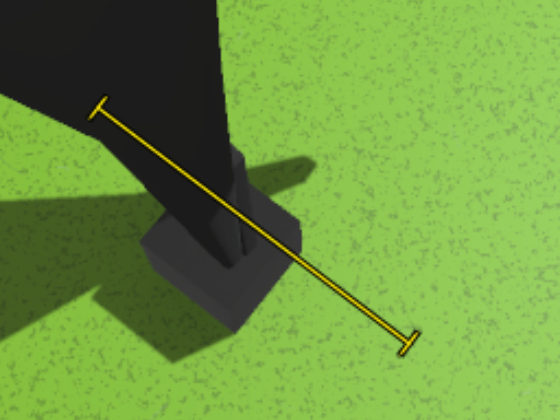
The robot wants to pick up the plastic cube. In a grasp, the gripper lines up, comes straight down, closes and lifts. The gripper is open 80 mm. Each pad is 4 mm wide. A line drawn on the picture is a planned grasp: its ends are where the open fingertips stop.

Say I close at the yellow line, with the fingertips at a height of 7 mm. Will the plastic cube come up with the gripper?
Yes.
